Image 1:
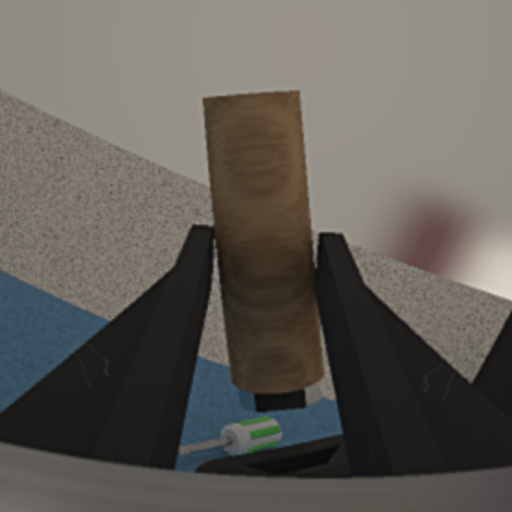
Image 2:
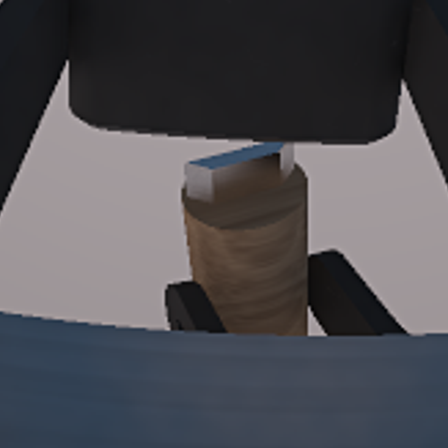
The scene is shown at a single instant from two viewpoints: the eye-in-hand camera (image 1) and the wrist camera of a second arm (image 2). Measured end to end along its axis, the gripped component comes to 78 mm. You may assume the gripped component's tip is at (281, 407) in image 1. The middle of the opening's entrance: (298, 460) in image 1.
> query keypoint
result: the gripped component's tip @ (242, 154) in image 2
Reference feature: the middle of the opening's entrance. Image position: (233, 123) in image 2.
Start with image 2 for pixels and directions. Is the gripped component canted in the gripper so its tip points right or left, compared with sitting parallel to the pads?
Left
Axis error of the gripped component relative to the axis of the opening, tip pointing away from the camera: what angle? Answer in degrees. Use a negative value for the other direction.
-11.9
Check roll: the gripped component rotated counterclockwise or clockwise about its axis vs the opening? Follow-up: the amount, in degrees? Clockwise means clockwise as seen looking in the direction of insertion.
Clockwise, 20.3°
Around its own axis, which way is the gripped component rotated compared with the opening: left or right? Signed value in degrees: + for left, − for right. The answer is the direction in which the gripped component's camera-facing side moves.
-20.3
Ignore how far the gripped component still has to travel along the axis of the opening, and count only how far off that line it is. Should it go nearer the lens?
Yes
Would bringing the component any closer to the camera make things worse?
No
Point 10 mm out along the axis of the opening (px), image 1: (302, 430)
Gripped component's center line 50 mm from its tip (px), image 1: (261, 214)
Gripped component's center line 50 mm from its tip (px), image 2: (253, 316)
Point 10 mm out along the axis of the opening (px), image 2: (230, 173)
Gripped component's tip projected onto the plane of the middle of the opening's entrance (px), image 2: (246, 97)
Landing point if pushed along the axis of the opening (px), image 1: (277, 443)
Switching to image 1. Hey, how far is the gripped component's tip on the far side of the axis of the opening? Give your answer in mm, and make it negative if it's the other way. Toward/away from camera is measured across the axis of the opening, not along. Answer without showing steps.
6.5
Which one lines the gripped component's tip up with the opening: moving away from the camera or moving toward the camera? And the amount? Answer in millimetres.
Toward, 6.5 mm
